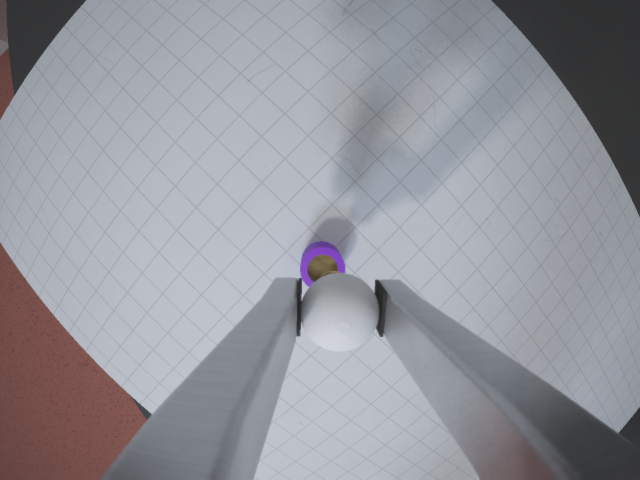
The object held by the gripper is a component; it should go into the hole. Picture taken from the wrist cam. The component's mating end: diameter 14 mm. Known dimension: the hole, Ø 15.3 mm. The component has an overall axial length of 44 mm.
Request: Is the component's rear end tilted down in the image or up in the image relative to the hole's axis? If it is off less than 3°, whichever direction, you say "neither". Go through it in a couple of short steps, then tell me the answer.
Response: Leading end at (333, 285)
30 mm back along its center line: (339, 311)
If it were straight, that would be at (339, 308)
The difference has a component of 3.1 px down in the image
At about 2.76 px/mm, that's 3.1 / 2.76 = 1.1 mm
Its rear end leans asin(1.1 / 30) = 2° that way, so its leading end points up in the image
Answer: neither

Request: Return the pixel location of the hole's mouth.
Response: (322, 269)

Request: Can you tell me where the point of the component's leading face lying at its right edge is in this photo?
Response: (349, 285)

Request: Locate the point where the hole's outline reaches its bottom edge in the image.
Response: (322, 284)

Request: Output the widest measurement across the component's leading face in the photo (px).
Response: 32 px

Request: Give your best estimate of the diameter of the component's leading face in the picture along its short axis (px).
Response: 30 px

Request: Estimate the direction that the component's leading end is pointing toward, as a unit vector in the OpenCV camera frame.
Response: [-0.03, -0.17, 0.99]

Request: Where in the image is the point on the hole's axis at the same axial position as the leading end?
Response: (325, 282)

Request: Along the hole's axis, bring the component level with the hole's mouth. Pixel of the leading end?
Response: (330, 272)
